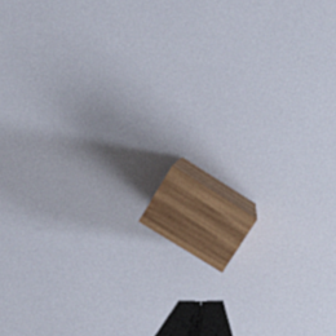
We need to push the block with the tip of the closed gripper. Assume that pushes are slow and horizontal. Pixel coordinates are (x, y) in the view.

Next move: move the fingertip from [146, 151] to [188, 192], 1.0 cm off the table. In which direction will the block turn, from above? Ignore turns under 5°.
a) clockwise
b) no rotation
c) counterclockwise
b
